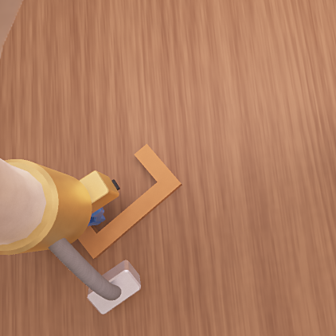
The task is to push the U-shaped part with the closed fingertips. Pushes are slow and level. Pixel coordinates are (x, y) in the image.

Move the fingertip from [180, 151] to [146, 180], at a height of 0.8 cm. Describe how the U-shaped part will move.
It slides along with almost no turn.
